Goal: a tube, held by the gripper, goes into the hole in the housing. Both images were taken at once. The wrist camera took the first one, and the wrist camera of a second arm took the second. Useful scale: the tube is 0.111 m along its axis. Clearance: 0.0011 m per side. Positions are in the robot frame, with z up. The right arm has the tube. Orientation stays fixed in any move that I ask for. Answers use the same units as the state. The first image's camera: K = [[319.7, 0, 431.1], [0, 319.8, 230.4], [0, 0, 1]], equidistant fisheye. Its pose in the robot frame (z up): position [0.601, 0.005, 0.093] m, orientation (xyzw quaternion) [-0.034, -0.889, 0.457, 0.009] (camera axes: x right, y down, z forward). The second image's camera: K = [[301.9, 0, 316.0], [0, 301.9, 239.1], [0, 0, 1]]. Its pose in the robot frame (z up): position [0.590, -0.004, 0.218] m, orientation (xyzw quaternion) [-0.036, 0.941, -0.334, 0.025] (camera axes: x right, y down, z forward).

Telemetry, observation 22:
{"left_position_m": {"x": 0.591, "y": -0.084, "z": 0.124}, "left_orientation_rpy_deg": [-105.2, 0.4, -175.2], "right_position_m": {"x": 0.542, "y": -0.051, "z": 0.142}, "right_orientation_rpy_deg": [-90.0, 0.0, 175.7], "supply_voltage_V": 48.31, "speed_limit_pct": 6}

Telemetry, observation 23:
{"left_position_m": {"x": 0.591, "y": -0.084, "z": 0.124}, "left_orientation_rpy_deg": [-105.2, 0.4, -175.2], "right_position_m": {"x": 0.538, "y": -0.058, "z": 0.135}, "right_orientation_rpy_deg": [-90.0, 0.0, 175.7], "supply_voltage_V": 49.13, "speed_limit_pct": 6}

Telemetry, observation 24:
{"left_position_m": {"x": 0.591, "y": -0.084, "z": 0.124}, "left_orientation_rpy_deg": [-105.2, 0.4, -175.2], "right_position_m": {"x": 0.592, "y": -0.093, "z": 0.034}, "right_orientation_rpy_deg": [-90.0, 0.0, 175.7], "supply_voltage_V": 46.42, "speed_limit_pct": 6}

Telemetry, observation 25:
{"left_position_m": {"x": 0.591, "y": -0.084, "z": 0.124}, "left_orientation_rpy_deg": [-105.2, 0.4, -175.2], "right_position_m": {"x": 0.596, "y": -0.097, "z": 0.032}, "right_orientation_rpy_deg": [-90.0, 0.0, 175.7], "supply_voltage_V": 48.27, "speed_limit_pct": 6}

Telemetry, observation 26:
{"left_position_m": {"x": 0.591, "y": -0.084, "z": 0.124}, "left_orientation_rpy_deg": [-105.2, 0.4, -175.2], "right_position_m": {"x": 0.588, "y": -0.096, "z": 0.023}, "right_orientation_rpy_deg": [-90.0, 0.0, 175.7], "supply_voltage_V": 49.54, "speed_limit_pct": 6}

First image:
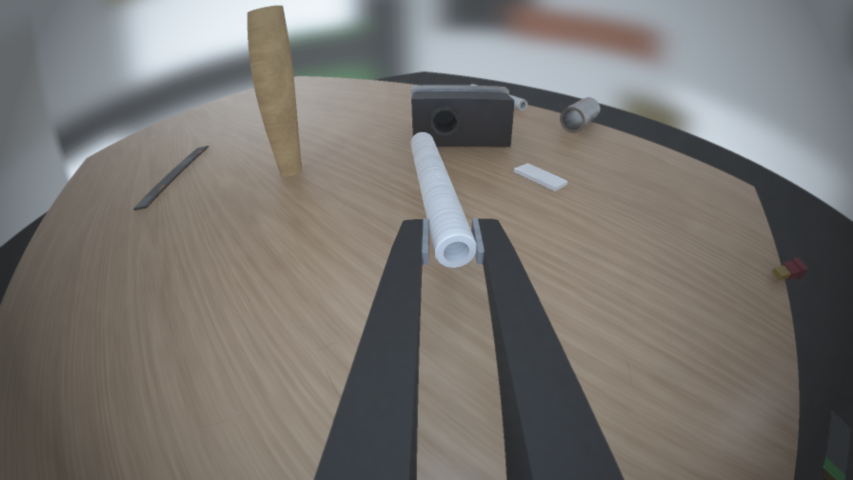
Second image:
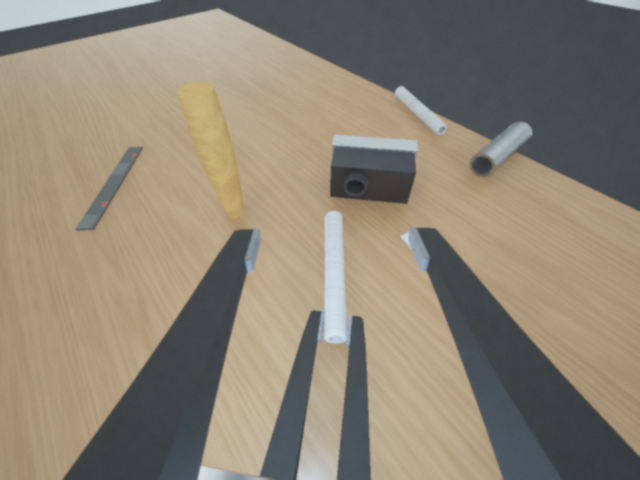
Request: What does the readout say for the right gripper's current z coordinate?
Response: 0.023
